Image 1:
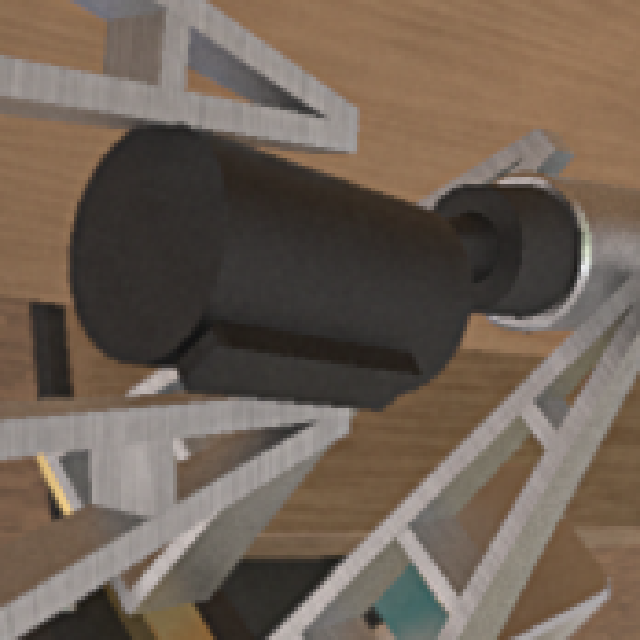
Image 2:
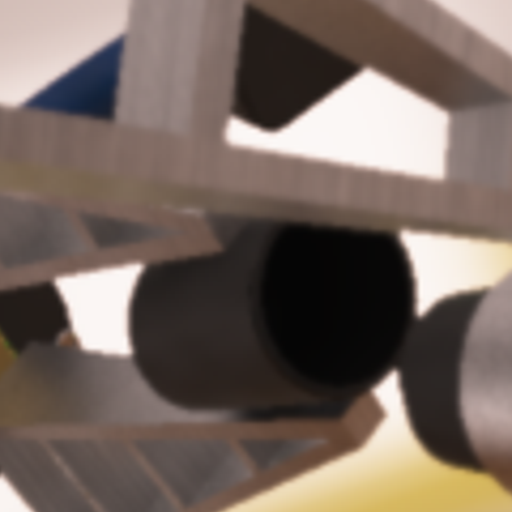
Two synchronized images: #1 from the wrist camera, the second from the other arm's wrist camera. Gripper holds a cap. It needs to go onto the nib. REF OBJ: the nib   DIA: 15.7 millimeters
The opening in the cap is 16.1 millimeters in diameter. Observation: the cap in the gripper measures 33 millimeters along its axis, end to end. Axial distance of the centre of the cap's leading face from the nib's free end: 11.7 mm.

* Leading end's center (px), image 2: [337, 295]
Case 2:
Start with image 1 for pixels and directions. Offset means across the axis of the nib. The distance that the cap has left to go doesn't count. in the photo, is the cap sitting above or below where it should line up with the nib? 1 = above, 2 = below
2
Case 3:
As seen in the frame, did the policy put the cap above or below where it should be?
Below
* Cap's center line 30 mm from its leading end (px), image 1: [166, 246]
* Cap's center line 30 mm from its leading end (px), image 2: [210, 321]
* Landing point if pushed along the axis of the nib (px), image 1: [467, 299]
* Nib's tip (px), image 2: [417, 378]
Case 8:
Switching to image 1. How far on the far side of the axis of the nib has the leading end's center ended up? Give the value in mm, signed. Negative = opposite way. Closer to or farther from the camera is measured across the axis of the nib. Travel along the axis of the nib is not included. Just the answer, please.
-4.6
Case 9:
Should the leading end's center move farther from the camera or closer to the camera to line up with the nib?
Farther
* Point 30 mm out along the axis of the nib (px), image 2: [237, 373]
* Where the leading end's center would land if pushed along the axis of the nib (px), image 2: [415, 292]
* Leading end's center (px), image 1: [395, 299]
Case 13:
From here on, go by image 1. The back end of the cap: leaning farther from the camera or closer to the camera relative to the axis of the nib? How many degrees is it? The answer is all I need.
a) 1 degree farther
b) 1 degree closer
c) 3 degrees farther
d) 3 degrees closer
d
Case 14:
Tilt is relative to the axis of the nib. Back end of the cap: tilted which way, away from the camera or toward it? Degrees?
Toward the camera, 3°
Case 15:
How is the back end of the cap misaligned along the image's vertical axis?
Tilted up
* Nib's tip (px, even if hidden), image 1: [433, 245]
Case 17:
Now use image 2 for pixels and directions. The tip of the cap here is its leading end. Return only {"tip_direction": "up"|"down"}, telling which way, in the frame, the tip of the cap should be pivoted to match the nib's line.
{"tip_direction": "down"}
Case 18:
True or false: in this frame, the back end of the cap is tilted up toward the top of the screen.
False
